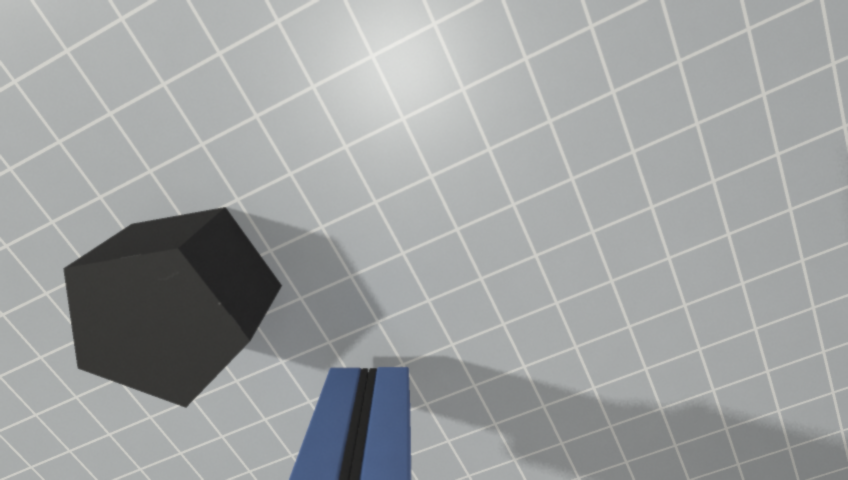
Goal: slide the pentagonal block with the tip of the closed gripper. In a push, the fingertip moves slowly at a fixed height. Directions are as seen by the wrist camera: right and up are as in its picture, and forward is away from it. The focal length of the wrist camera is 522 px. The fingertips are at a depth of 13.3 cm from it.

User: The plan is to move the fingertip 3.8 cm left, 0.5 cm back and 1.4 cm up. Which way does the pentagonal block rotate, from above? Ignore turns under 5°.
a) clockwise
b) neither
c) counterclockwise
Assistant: a

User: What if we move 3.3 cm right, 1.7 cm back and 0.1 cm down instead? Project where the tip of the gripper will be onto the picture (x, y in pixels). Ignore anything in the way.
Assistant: (509, 415)

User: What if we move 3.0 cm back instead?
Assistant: (354, 432)
